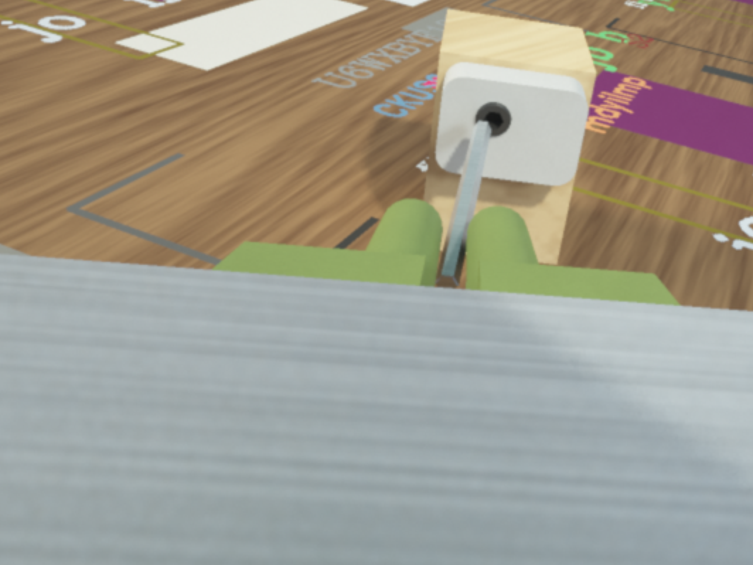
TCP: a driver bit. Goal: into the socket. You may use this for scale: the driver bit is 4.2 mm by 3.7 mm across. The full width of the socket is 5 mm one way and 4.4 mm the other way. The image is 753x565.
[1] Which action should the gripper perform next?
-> Swing the driver bit's rear end 5.0° right and 3.0° closer to the camera, pivoting on its tip. Twist it 2.5° clockwise, as seen from its rear end. Move the driver bit 2.5 mm right. Then slide it straight in.
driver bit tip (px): [482, 128]
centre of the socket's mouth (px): [493, 120]
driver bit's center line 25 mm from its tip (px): [470, 180]
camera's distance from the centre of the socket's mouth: 20.1 cm
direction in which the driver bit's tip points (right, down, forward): [0.07, -0.53, 0.84]
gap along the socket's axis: 5.0 mm
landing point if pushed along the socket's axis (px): [482, 120]
